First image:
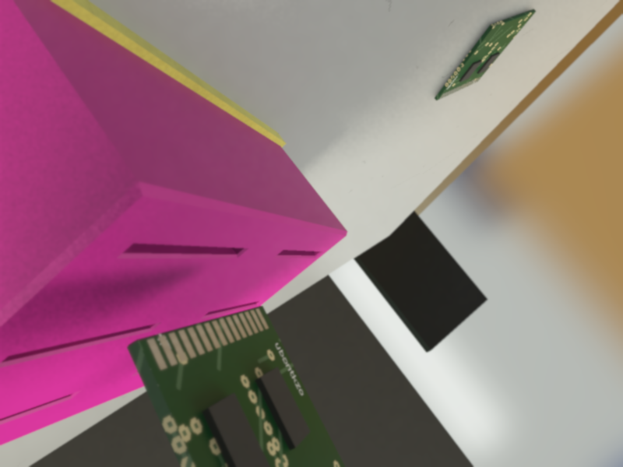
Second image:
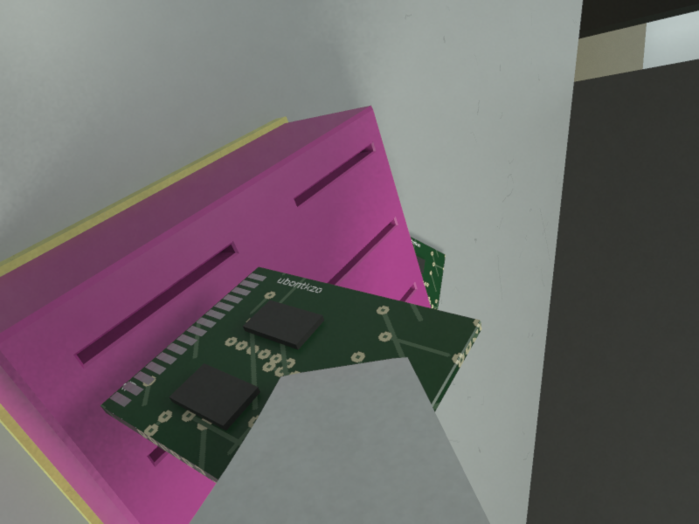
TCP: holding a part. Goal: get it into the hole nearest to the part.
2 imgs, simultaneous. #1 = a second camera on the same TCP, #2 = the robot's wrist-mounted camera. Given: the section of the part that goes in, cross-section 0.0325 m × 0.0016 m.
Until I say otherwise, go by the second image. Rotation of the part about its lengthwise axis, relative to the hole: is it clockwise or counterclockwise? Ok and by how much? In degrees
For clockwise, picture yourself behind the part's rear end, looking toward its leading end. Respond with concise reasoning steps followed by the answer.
Across its leading end, its midline runs from [102, 408] to [259, 270]
Matched to the hole, that would run from [99, 404] to [260, 273]
So it's rolled about 3° counterclockwise
=> Counterclockwise, 3 degrees

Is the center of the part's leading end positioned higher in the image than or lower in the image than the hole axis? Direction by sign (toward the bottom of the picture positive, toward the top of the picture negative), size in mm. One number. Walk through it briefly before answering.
Leading end at [191, 330], hole at [167, 297]
Gap along the axis ≈ 10.0 mm
Pushed straight in, it lands at [157, 322]
Its miss has a component of 27.2 px toward the bottom of the picture
Scale that way ≈ 5.93 px/mm
Offset = 27.2 / 5.93 = 4.6 mm
=> 4.6

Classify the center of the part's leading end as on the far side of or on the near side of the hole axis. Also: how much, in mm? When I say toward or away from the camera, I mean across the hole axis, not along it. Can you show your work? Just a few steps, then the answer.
The second image: leading end at [191, 330], hole at [167, 297]
The first image: leading end at [209, 320], hole at [196, 252]
Let g be the gap along the axis, d the offset away from the second image's camera, and s the offset downward in the second image
s ≈ 4.6 mm
In the second image it looks 4.3 mm out along the axis: 0.52 g + 0.86 d - 0.04 s = 4.3
In the first image it looks 8.8 mm out along the axis: 0.95 g + 0.28 d - 0.12 s = 8.8
Solving: g = 10.1 mm, d = -0.9 mm
=> Near side, 0.9 mm

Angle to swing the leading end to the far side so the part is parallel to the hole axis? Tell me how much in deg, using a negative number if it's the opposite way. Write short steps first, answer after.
Leading end at [191, 330]
20 mm back along its center line: [285, 366]
If it were straight, that would be at [278, 349]
The difference has a component of 11.5 px to the far side
At about 5.4 px/mm, that's 11.5 / 5.4 = 2.1 mm
Its rear end leans asin(2.1 / 20) = 6° that way, so its leading end points to the near side
=> 6

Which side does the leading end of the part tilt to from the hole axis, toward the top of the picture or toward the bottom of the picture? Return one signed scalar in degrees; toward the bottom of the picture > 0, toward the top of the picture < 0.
-6

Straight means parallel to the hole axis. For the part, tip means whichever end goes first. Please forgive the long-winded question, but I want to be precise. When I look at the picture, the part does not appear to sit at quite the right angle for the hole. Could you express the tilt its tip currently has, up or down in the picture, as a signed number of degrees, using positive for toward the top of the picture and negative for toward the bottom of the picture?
+6°

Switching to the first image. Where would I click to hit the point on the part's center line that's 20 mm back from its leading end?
[275, 457]

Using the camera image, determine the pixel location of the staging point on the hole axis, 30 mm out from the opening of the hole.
[317, 425]

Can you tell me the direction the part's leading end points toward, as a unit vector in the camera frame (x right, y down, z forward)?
[-0.47, -0.86, 0.18]

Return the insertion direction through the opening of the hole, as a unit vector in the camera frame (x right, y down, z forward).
[-0.60, -0.78, 0.21]

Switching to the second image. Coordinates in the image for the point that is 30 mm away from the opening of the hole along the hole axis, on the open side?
[289, 315]

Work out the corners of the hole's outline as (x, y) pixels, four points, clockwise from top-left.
[77, 355], [232, 244], [236, 252], [84, 364]

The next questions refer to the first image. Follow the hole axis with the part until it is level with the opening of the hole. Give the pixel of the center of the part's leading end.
[170, 263]

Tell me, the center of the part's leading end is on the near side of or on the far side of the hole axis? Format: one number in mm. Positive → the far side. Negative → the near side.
-2.3

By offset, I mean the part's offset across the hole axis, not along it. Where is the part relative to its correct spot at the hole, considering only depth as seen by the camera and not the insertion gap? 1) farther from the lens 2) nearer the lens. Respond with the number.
2
